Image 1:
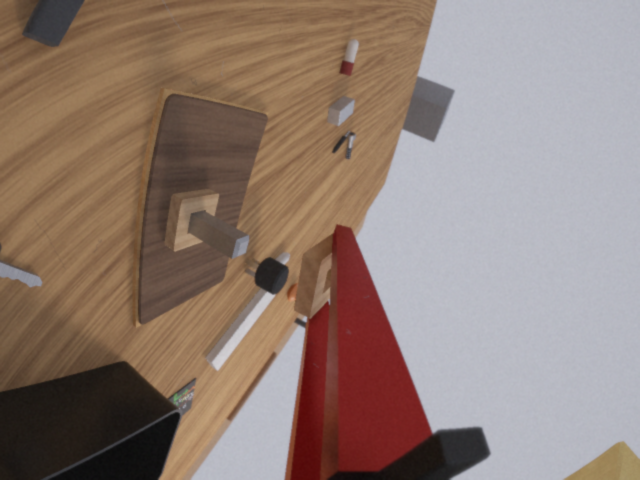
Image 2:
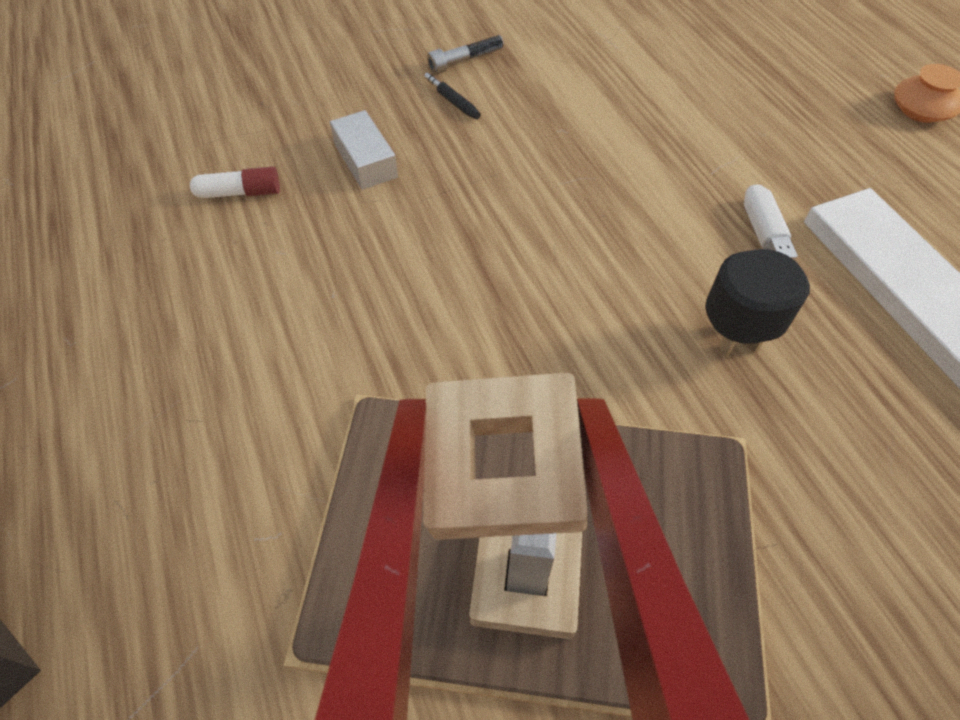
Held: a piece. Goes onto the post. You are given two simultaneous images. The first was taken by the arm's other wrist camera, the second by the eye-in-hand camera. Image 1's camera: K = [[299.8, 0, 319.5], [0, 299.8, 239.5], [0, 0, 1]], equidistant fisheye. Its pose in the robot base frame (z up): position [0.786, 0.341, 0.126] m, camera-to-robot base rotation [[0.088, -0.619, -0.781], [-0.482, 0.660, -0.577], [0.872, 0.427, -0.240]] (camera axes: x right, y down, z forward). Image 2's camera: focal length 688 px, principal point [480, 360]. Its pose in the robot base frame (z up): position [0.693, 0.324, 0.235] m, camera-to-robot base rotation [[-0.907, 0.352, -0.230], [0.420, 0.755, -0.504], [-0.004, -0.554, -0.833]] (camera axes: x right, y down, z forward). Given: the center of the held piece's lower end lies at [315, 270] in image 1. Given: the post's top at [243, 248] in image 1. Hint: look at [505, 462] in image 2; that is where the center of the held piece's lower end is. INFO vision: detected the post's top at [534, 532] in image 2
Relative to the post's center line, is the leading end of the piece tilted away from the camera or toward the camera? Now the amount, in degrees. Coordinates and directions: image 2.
Away, 6 deg

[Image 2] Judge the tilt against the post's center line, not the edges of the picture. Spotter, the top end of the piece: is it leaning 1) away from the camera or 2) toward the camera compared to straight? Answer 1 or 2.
2

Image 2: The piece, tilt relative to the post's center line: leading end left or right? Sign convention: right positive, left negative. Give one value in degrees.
+6

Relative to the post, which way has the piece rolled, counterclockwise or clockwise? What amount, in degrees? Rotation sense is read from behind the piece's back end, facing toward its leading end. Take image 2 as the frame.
Counterclockwise, 8 deg

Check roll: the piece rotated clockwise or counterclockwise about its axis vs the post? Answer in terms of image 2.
Counterclockwise
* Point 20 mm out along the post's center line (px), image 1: [272, 264]
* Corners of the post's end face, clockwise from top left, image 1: [240, 243], [248, 240], [245, 252], [237, 256]
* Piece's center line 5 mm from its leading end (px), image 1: [323, 273]
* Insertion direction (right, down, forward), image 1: [-0.87, -0.43, 0.24]
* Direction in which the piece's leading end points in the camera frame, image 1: [-0.86, -0.35, 0.36]
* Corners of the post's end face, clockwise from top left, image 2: [521, 516], [550, 519], [548, 548], [518, 544]
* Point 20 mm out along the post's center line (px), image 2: [539, 504]
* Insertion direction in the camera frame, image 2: [0.00, 0.55, 0.83]
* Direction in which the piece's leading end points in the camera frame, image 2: [0.12, 0.48, 0.87]
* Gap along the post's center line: 0.0425 m
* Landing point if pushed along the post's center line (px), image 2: [501, 529]
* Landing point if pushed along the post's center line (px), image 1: [246, 233]
